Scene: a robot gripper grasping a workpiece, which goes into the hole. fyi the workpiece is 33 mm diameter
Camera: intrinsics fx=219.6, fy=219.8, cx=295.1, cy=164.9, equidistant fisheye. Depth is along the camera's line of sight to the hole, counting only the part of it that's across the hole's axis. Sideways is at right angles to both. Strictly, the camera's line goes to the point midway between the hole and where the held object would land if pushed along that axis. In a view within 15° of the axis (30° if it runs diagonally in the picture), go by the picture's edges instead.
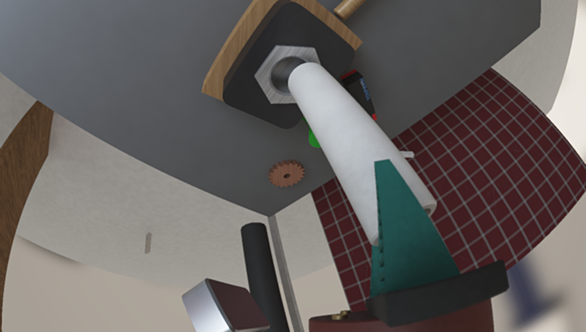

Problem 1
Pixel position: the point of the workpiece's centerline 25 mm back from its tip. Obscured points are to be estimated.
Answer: (319, 96)

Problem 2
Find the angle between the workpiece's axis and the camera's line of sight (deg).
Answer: 32

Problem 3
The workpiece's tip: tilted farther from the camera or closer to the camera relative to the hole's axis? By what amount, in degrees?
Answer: 0°

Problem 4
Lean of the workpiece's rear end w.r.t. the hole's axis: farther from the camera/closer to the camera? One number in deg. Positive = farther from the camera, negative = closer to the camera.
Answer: 0

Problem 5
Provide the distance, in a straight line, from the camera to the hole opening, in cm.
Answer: 18.3 cm

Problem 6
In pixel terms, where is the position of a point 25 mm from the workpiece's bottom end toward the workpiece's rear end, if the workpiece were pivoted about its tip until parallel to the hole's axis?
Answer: (318, 97)

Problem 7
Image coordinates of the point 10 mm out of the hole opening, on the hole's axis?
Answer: (294, 82)

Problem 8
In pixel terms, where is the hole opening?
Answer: (291, 76)

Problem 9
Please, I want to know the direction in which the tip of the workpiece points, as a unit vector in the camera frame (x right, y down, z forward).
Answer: [-0.28, -0.71, 0.65]

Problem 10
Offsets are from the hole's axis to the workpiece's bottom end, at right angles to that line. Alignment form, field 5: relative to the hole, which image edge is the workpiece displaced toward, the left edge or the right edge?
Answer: Right edge

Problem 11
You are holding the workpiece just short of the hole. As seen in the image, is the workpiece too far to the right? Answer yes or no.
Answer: Yes

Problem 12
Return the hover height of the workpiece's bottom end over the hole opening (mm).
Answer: 10

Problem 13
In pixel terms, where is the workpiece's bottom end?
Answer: (308, 81)

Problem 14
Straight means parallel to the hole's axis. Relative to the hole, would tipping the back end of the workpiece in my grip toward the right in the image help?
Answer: No

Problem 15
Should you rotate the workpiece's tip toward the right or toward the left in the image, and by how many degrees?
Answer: Toward the right, 3°

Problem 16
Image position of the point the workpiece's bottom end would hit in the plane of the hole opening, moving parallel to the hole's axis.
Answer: (304, 76)

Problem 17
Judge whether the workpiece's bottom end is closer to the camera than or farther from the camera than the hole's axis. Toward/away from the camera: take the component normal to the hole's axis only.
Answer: Farther
